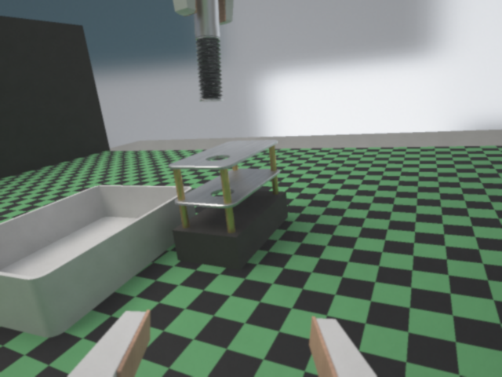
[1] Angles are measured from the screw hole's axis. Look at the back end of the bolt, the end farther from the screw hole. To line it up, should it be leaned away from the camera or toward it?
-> Toward it

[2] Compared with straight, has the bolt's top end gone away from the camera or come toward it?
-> Away

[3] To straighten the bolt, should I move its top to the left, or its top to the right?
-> Top to the left
